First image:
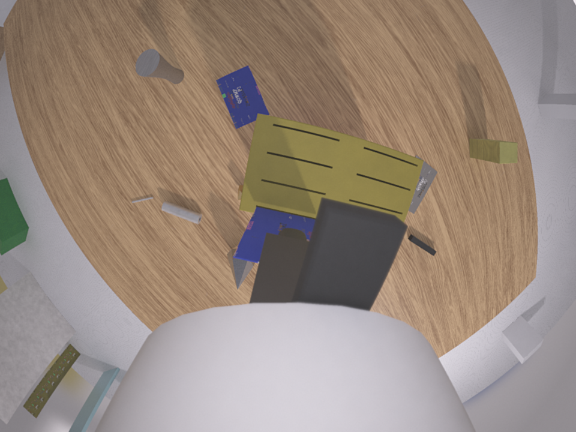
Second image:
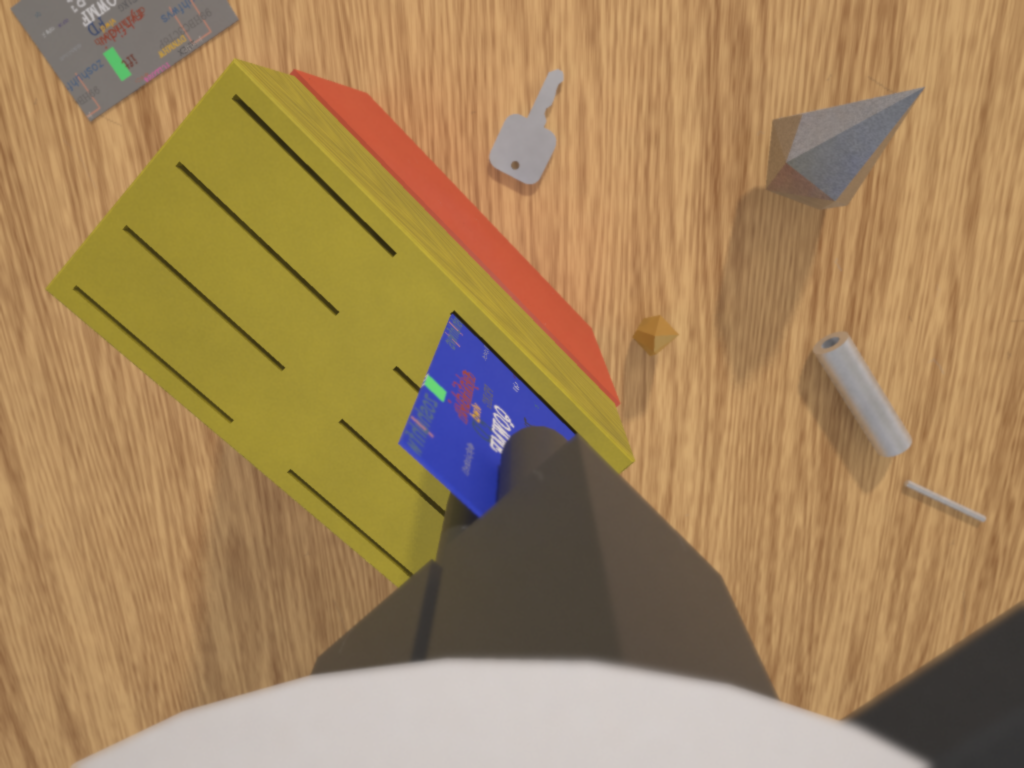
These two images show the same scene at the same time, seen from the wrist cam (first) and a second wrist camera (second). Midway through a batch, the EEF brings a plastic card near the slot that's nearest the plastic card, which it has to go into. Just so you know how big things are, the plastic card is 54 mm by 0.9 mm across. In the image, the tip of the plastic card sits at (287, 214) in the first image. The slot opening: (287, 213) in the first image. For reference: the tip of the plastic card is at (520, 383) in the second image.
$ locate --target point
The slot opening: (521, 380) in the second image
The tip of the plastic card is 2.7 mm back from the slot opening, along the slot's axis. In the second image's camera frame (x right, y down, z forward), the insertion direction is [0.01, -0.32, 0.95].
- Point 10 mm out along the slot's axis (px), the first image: (287, 216)
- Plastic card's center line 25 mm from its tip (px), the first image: (287, 224)
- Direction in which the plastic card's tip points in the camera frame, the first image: [0.01, -0.32, 0.95]
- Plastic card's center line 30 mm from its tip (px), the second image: (520, 423)
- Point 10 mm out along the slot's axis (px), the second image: (521, 392)
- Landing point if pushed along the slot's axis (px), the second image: (520, 379)
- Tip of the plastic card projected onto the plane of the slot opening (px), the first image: (287, 213)
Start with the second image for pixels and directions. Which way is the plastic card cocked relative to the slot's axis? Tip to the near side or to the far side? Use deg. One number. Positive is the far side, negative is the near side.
0
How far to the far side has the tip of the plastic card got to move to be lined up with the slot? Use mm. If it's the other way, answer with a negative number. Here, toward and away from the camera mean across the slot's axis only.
0.2
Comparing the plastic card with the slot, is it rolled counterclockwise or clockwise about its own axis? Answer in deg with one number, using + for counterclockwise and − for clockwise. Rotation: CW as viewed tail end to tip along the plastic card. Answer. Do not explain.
0
